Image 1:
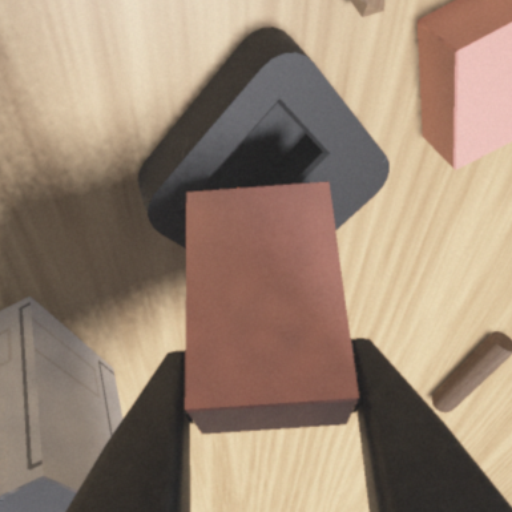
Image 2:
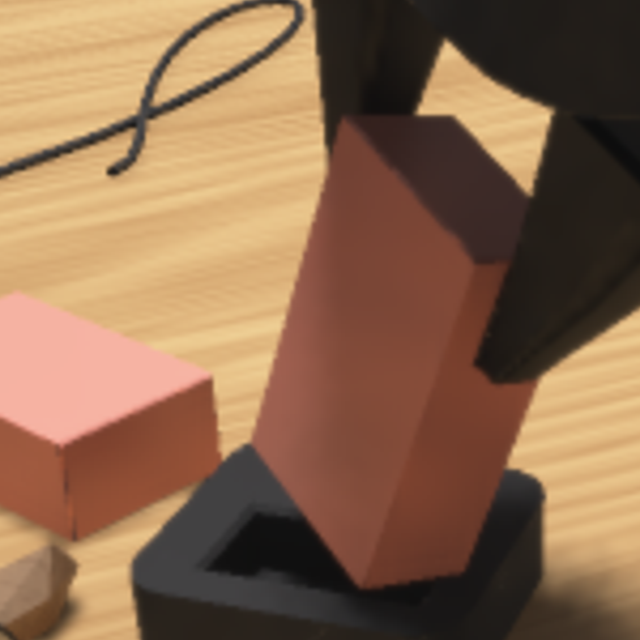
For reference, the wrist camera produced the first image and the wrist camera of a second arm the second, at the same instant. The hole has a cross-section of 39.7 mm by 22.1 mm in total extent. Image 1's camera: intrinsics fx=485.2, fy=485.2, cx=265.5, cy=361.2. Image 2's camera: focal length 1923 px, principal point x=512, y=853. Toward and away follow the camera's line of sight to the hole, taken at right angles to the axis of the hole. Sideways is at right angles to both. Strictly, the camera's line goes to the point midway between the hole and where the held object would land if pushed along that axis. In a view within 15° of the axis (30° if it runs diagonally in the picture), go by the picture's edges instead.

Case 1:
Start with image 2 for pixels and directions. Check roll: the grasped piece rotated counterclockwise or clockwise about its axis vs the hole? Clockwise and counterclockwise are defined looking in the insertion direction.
Clockwise
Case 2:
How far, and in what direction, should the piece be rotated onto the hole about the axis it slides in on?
36.7 degrees counterclockwise
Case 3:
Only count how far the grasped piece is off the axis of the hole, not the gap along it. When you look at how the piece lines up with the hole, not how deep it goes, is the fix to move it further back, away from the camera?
No
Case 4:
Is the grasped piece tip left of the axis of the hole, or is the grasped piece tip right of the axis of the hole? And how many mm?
Right, 4.3 mm
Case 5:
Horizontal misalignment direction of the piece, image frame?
right
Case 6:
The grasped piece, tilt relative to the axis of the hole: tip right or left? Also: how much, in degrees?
Left, 18.4 degrees
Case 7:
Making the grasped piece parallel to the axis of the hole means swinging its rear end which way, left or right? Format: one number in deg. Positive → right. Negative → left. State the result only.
-18.4
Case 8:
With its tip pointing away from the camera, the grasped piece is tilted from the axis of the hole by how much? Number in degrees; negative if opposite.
8.6
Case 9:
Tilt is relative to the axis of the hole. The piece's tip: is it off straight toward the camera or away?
Away, by 8.6°.
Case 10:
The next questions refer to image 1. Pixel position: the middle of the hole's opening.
x=253, y=183
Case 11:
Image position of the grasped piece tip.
x=259, y=211
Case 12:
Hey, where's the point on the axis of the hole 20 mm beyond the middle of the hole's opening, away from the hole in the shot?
x=276, y=224
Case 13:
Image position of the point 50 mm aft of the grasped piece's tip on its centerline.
x=269, y=370
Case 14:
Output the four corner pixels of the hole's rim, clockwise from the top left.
x=279, y=105, x=324, y=154, x=233, y=245, x=181, y=212
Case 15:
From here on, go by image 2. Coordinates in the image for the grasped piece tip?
x=355, y=509
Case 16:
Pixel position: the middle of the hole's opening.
x=333, y=552
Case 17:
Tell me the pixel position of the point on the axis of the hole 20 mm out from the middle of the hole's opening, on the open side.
x=325, y=448
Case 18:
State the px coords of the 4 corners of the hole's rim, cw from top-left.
x=255, y=505, x=461, y=538, x=418, y=602, x=202, y=566
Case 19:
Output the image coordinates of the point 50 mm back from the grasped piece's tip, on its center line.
x=440, y=257
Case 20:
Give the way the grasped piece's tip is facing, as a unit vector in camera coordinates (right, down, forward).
[-0.32, 0.66, 0.68]
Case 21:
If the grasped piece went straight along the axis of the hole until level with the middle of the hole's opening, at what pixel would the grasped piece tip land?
x=357, y=547
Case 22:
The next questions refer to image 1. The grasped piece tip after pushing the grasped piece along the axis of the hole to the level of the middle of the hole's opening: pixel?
x=251, y=196
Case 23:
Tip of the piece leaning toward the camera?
Yes
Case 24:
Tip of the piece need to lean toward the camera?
No
